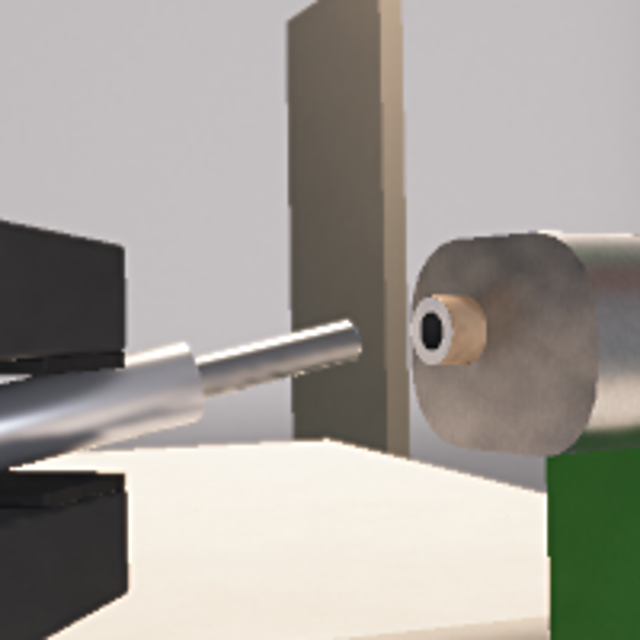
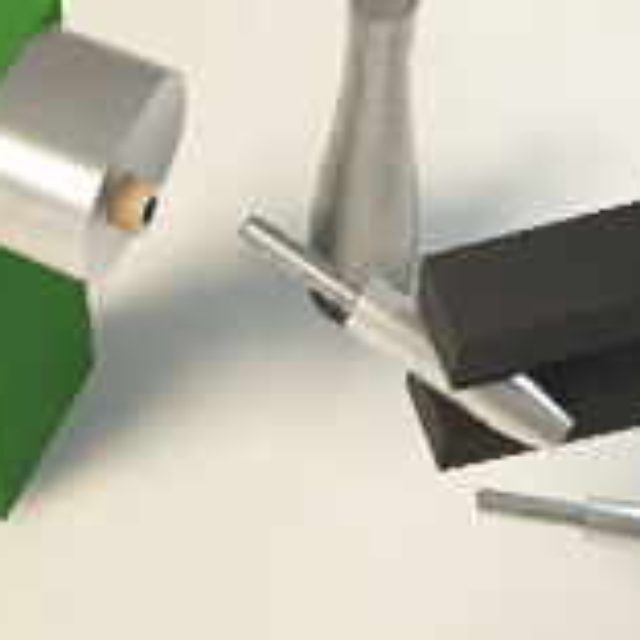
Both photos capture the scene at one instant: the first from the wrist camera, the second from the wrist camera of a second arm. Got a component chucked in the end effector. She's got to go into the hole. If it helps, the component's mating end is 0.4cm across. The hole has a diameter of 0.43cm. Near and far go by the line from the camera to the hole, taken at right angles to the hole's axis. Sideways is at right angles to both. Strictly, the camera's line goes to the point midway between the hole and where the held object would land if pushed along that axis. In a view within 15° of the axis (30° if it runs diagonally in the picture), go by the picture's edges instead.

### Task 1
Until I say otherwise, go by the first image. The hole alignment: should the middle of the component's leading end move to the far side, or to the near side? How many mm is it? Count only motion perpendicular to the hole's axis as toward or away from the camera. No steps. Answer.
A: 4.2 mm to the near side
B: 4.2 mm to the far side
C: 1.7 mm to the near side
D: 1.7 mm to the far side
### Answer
B
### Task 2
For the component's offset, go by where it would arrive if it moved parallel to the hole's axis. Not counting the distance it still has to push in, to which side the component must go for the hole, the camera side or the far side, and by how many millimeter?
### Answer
To the far side, 4.2 mm.
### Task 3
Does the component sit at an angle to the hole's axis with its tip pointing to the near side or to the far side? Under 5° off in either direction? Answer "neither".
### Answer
near side
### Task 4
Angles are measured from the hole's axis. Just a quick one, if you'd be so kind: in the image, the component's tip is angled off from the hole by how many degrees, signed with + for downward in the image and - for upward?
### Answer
-11°
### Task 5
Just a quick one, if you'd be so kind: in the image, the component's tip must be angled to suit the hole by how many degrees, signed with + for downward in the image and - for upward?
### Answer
+11°
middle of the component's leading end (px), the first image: (355, 339)
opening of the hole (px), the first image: (431, 331)
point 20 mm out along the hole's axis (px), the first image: (269, 335)
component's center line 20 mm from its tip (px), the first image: (168, 386)
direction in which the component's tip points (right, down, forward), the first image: [0.87, -0.19, 0.46]
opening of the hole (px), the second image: (148, 210)
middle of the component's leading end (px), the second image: (245, 224)
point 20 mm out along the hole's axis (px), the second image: (282, 267)
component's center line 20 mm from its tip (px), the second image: (371, 309)
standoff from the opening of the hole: 12.6 mm
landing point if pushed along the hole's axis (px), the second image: (162, 190)
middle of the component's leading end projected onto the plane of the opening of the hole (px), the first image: (455, 336)
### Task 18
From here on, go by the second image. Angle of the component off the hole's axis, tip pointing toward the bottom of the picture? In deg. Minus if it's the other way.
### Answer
-11
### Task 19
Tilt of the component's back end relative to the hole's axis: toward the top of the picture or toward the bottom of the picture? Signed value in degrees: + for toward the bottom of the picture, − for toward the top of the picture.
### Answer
11
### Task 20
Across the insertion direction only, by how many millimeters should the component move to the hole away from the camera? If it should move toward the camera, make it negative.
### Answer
-2.7 mm
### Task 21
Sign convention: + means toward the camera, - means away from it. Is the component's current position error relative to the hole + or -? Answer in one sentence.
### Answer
The error is -.
